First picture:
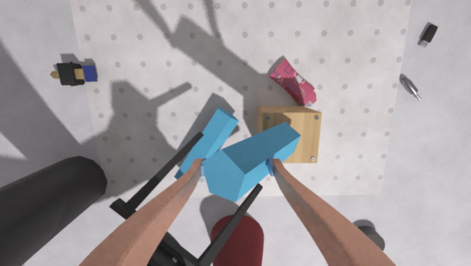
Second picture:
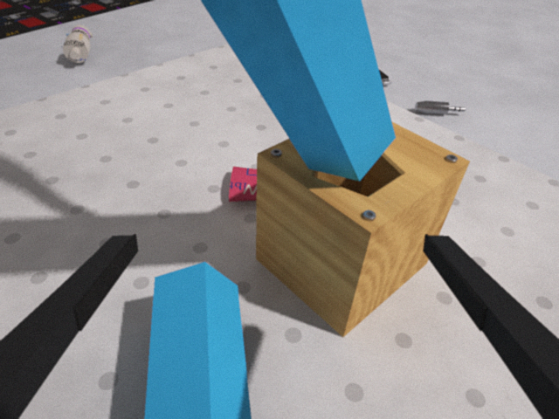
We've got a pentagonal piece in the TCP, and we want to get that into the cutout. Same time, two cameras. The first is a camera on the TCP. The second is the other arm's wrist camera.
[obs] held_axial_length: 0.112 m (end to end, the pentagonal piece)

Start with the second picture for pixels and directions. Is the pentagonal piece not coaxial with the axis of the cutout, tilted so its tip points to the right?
Yes

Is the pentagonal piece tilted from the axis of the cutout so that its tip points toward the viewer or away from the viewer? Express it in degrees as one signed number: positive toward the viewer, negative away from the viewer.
-28
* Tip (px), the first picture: (284, 138)
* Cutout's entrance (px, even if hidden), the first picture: (284, 139)
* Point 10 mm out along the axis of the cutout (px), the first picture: (286, 142)
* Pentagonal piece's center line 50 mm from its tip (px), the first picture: (264, 150)
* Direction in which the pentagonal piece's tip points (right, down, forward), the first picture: [0.54, -0.19, 0.82]
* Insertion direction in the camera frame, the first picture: [0.00, -0.24, 0.97]
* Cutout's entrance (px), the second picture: (355, 165)
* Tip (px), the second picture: (347, 142)
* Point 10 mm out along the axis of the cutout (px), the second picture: (359, 143)
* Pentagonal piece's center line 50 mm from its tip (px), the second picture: (307, 48)
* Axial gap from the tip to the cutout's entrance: 9.4 mm
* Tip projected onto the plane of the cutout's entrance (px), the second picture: (344, 162)
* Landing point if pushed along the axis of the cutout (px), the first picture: (282, 136)

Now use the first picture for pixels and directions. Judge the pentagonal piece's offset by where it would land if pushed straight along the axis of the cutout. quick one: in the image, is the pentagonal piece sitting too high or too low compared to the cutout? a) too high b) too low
a
